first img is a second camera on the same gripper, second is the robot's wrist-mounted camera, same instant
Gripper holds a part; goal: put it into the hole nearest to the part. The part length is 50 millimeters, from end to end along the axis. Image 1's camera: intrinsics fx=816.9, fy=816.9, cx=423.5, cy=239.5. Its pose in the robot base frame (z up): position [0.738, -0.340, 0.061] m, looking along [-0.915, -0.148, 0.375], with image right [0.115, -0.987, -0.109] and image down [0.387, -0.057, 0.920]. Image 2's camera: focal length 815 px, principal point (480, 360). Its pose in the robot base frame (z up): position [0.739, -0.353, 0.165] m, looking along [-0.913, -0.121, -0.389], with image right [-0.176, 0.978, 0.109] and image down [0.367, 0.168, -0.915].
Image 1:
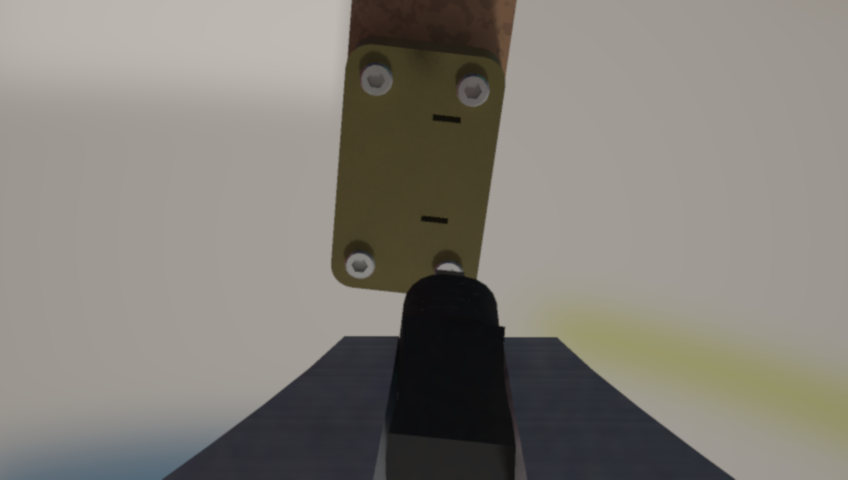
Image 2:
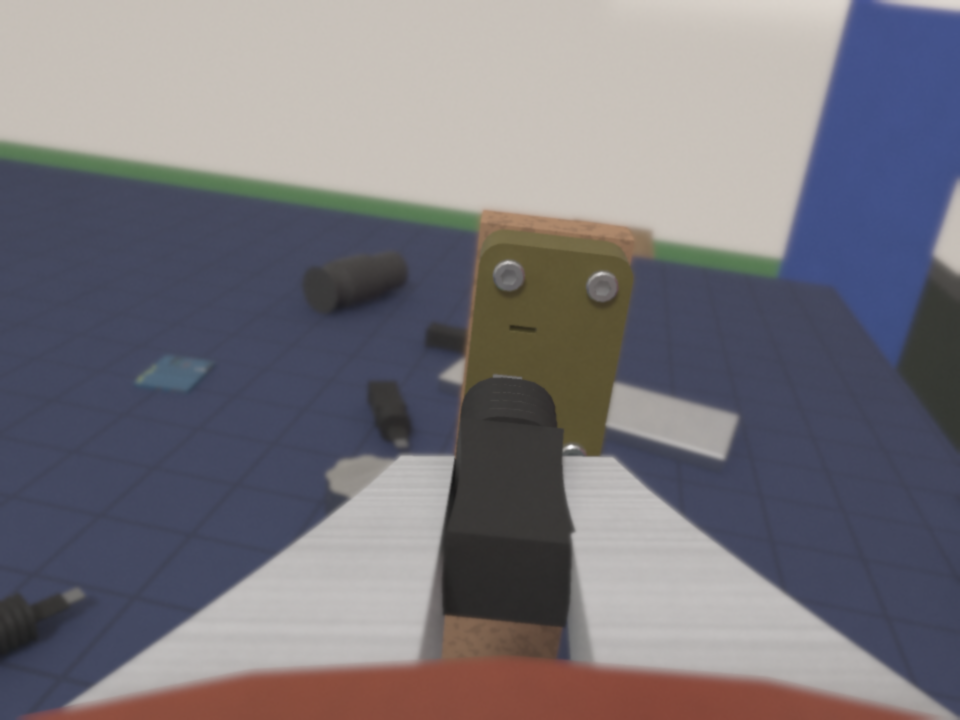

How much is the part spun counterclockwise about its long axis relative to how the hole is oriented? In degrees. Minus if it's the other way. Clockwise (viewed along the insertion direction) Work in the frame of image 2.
1
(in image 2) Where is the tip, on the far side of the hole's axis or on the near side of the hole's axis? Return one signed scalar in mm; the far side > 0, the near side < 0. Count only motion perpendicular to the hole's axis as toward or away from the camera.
-0.4
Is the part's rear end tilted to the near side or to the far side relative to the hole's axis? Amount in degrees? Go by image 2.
0°
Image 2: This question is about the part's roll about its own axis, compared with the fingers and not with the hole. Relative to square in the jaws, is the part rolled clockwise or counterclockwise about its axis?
Clockwise
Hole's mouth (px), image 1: (434, 219)
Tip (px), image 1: (449, 272)
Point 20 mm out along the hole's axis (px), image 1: (433, 263)
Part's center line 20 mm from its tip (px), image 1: (449, 334)
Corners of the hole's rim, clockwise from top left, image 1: (421, 215), (448, 218), (447, 223), (420, 220)
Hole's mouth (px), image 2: (522, 329)
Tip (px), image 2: (507, 377)
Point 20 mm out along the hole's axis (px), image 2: (524, 373)
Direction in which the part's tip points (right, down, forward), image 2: [0.03, -0.38, 0.92]
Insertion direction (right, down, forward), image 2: [0.04, -0.39, 0.92]
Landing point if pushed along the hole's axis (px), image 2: (508, 327)
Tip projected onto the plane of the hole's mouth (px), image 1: (448, 221)
